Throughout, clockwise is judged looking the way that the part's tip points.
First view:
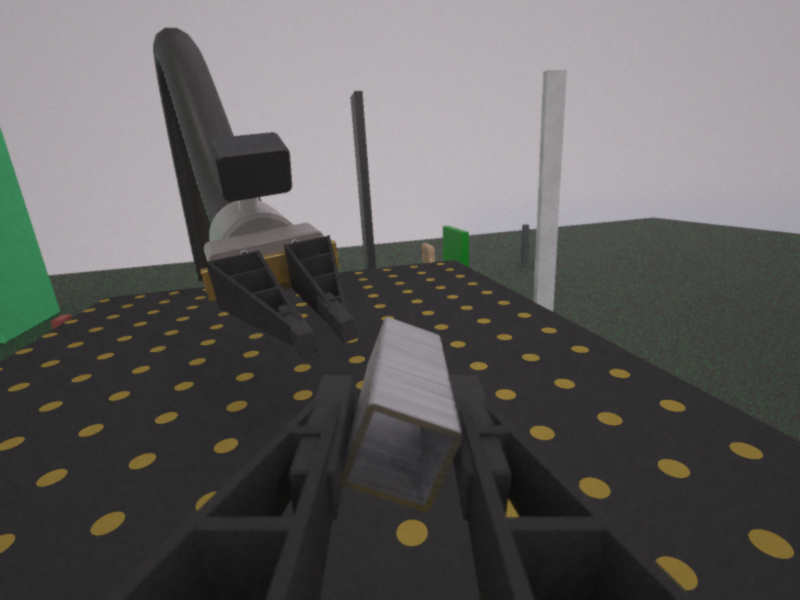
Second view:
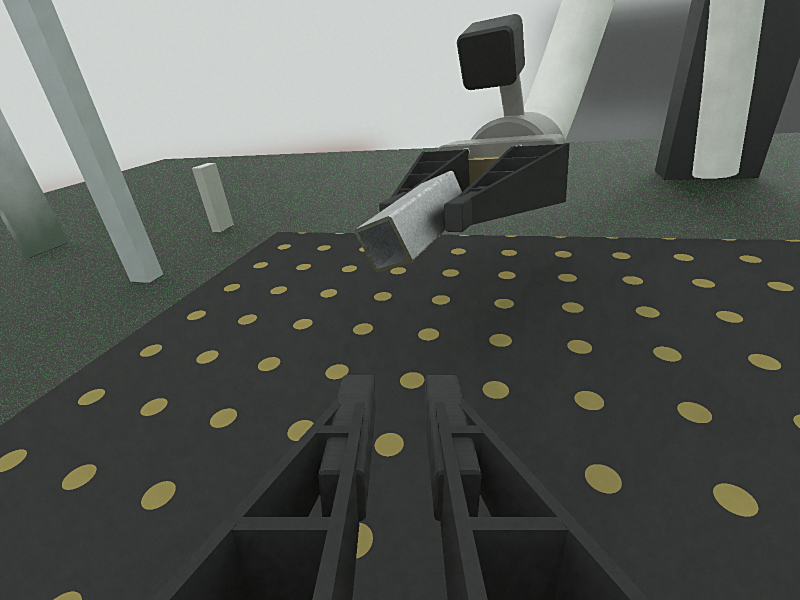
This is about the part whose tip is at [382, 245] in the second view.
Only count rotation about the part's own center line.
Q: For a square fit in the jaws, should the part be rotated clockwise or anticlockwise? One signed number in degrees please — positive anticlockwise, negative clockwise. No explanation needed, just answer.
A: +20
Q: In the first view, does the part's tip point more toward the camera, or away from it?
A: away
